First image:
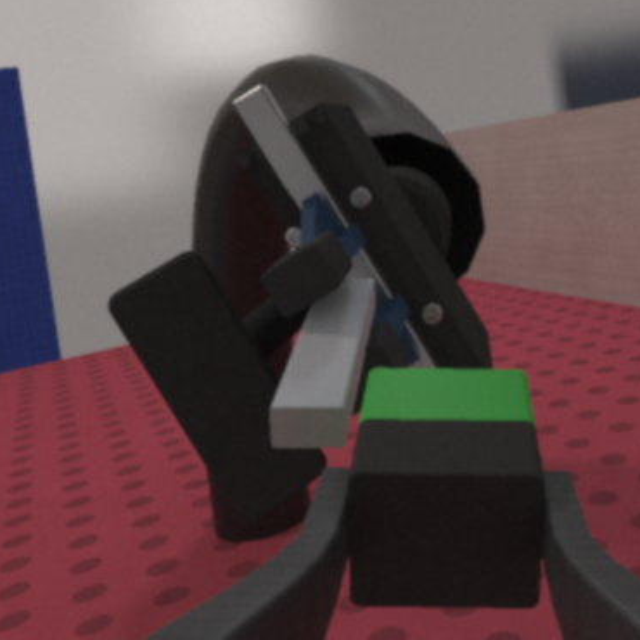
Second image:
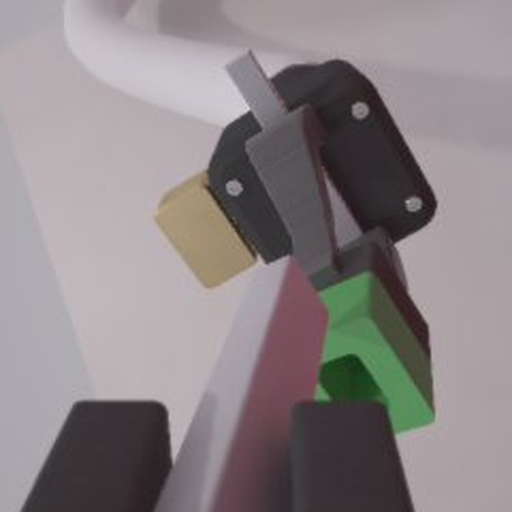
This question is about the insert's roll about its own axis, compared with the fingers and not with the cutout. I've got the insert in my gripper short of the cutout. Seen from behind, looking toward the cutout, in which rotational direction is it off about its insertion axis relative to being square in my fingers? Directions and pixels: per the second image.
Counter-clockwise
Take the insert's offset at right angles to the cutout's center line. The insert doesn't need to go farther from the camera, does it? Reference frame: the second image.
Yes, it does.
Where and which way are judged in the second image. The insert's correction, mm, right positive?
11.5 mm
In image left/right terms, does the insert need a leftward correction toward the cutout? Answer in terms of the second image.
No
